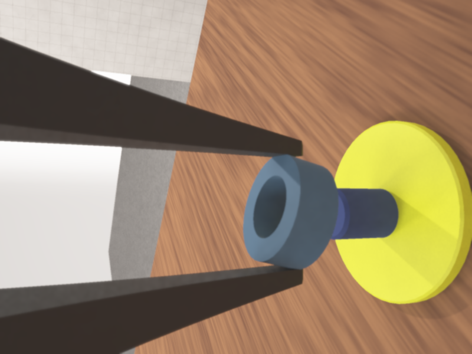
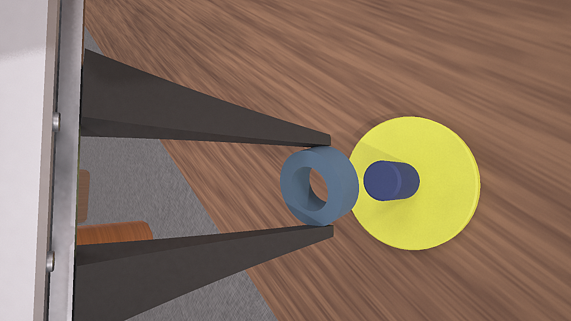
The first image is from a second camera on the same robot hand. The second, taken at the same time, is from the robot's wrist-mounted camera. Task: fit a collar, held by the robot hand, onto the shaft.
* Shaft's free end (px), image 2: (380, 180)
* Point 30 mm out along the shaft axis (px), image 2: (347, 180)
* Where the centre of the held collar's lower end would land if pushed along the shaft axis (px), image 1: (358, 215)
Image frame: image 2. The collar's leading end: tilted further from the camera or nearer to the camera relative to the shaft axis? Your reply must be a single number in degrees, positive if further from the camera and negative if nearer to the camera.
0
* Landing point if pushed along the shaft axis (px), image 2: (351, 181)
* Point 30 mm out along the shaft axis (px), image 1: (262, 214)
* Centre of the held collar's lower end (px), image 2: (326, 181)
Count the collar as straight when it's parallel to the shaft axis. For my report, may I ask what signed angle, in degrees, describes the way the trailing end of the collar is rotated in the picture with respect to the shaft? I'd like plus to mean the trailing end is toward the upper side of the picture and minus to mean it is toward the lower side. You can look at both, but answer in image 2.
-14°
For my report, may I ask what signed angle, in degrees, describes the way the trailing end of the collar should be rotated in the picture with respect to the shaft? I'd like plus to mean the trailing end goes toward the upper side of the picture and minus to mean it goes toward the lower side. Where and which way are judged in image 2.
+14°
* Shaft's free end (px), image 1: (330, 213)
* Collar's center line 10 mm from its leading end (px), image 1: (279, 209)
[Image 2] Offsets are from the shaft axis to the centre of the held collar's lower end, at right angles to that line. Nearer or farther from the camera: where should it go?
nearer
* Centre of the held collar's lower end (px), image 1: (305, 216)
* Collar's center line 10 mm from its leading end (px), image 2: (314, 186)
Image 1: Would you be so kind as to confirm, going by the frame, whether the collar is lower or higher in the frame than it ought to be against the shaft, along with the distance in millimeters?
Lower, 0.8 mm
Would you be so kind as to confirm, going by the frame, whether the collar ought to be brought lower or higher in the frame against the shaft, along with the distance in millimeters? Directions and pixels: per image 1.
Higher, 0.8 mm
